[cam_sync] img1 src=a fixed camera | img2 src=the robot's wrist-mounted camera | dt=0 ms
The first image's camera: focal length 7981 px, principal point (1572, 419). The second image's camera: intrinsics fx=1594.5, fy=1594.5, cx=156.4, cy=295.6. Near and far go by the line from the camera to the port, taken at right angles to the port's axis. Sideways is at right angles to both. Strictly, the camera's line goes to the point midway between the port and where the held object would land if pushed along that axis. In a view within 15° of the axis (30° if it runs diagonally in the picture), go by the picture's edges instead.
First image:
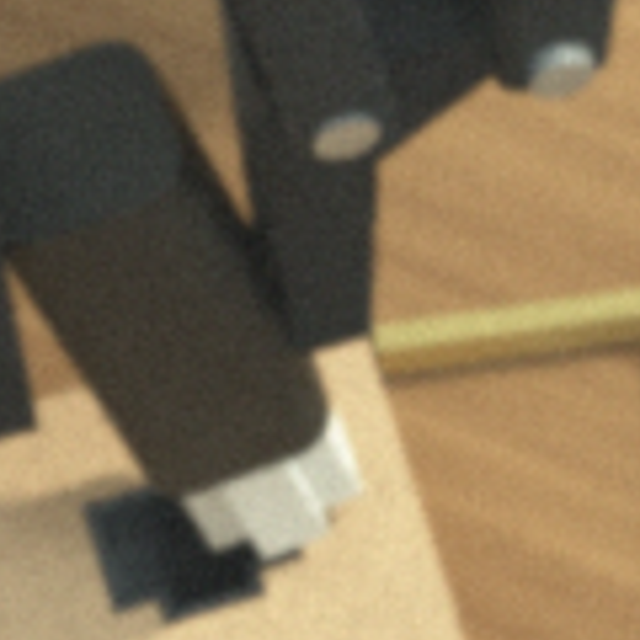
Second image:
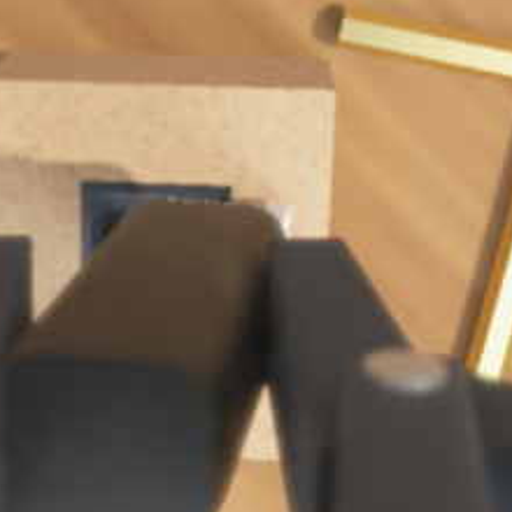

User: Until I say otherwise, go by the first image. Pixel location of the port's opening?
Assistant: (191, 530)

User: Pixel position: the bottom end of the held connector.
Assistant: (277, 485)

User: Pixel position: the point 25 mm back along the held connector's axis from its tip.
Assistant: (188, 339)

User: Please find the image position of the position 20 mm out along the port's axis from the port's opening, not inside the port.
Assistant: (151, 411)

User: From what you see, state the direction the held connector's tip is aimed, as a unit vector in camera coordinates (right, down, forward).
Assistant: [0.11, 0.43, 0.90]

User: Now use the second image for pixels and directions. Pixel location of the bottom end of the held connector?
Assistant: (227, 235)

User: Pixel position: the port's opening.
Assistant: (155, 230)

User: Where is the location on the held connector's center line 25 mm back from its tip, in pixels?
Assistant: (183, 313)

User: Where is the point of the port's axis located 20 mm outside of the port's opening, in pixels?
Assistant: (139, 295)

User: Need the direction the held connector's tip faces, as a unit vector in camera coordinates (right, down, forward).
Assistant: [0.18, -0.28, 0.94]

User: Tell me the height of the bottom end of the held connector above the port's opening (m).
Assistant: 0.002

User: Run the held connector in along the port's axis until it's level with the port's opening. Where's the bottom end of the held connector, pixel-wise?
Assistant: (228, 229)

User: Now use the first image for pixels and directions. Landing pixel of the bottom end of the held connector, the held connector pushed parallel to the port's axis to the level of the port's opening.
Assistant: (281, 498)

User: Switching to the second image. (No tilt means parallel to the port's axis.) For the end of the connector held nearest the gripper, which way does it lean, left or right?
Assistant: left

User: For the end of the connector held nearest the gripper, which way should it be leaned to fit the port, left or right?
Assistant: right

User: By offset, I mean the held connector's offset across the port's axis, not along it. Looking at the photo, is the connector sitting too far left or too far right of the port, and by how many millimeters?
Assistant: Too far right, 7 mm

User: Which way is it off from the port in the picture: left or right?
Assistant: Right

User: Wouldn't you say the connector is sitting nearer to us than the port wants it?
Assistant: Yes

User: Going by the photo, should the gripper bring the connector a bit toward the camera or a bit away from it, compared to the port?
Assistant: A bit away from the camera, 1 mm.

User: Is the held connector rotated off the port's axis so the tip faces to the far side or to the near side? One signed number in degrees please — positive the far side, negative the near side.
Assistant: +0.5

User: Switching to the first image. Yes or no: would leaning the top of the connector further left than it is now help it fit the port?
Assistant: no
